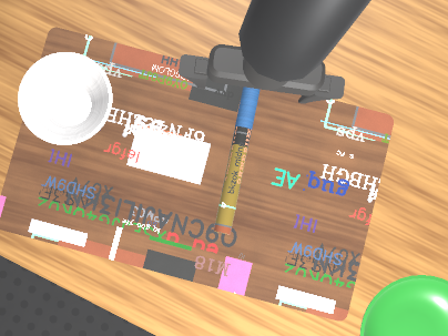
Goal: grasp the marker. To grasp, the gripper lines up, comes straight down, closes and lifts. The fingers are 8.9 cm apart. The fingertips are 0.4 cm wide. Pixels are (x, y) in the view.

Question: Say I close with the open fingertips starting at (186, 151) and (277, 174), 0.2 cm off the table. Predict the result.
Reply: It's held firmly, and lifts cleanly.
